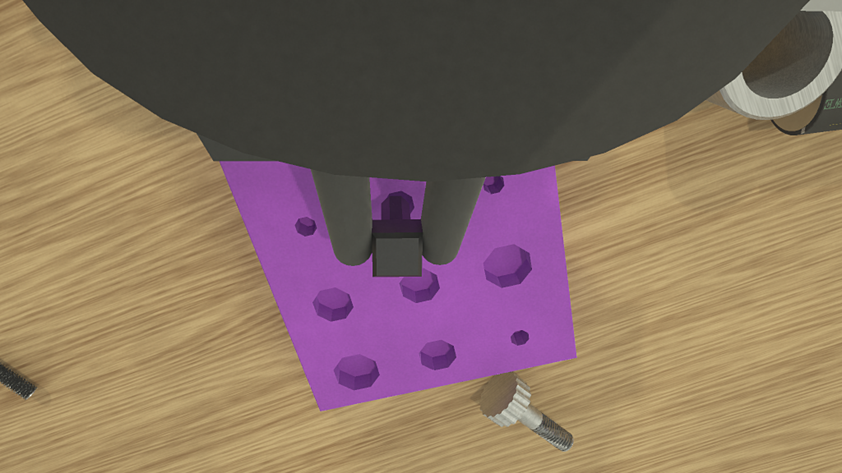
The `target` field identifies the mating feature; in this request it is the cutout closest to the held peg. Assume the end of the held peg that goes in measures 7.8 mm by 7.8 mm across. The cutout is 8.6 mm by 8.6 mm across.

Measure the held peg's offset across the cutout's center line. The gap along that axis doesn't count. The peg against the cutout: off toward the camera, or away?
toward the camera
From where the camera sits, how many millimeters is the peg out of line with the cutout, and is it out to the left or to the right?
1.1 mm, to the left
